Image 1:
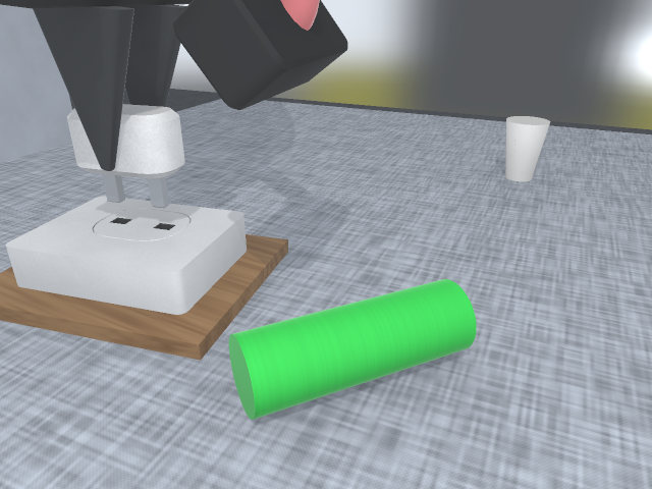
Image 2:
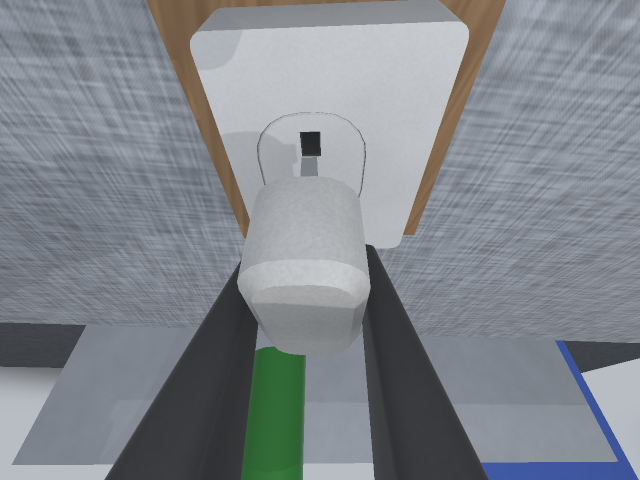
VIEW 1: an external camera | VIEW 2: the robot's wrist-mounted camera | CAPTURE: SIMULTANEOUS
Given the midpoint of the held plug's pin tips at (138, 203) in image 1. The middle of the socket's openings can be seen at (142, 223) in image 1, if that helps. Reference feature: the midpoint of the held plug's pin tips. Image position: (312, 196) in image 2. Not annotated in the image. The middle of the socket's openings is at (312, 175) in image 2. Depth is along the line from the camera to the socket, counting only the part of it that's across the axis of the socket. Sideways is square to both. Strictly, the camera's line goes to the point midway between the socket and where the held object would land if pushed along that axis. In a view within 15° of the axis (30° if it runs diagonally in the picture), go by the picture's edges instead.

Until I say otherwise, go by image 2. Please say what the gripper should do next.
It's lined up and straight, so slide it straight in.
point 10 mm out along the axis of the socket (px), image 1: (139, 202)
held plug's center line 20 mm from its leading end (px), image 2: (310, 250)
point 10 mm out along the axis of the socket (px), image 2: (312, 196)
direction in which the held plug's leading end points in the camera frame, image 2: [0.00, -0.79, 0.61]
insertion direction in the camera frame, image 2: [0.00, -0.79, 0.61]
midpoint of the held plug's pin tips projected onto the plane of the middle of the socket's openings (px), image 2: (312, 176)
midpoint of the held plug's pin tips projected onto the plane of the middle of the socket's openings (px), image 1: (141, 223)
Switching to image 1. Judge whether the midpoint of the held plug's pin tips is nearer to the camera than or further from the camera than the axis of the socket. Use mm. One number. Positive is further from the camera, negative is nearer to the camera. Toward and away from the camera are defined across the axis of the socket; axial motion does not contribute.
0
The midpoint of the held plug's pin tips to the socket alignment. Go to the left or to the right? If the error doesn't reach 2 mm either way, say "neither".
neither
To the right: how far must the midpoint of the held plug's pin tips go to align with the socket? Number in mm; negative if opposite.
0
